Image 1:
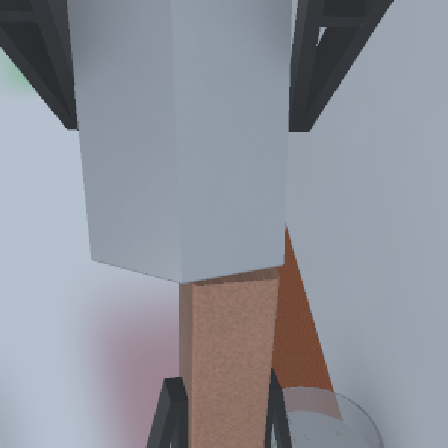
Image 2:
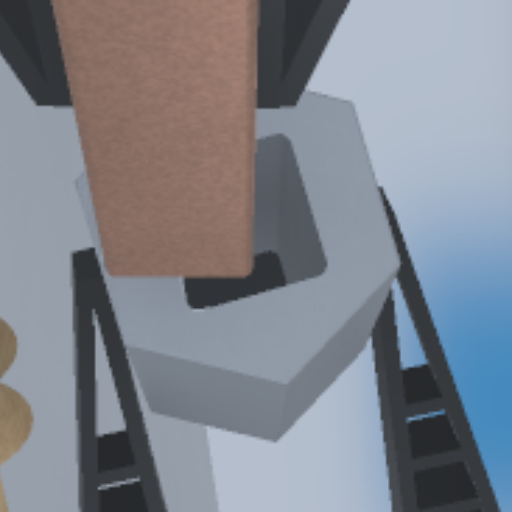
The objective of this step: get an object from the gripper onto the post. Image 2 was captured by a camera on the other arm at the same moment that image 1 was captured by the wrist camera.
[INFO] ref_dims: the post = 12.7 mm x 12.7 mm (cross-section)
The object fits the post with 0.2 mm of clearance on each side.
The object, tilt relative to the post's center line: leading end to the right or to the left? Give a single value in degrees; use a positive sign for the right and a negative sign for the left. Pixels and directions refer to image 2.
-1

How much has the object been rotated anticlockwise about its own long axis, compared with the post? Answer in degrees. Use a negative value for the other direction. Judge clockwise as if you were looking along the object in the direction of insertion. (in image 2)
-16

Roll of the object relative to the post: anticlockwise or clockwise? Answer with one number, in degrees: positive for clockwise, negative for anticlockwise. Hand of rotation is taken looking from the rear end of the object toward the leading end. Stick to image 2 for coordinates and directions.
16

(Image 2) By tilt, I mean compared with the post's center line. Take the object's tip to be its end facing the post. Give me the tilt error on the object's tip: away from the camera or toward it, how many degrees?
Toward the camera, 11°

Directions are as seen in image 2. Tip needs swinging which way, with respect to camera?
Away from the camera.

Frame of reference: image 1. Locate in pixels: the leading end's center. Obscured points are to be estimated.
(192,244)

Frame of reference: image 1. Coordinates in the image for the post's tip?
(228,258)

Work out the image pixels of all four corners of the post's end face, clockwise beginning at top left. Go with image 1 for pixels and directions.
(177,239), (259,234), (281,279), (193,286)

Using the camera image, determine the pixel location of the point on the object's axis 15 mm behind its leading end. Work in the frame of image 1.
(189,134)

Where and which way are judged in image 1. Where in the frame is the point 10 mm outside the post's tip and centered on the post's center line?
(230,194)

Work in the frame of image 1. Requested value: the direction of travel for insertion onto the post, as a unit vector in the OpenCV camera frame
[-0.07, 0.73, 0.68]

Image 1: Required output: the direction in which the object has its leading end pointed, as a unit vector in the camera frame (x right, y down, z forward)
[-0.02, 0.84, 0.54]

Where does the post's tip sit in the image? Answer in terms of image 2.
(178,208)

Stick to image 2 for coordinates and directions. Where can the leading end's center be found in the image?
(238,222)

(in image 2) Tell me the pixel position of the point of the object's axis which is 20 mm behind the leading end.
(238,275)

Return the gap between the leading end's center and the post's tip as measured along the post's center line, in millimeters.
2.7

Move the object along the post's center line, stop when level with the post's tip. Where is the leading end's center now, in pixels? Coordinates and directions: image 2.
(238,208)

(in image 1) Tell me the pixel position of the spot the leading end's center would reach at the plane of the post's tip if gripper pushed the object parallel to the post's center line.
(192,261)
